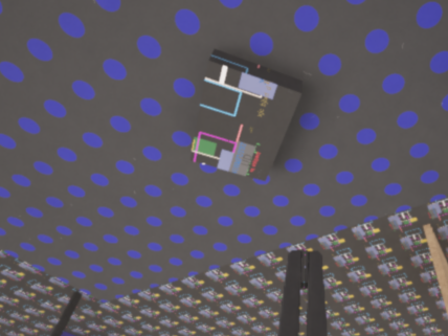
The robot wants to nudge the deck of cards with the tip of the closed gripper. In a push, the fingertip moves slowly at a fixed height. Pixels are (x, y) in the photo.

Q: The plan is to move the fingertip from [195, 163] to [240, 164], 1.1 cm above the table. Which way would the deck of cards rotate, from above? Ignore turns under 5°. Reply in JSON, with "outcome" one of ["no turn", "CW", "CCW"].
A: {"outcome": "CCW"}
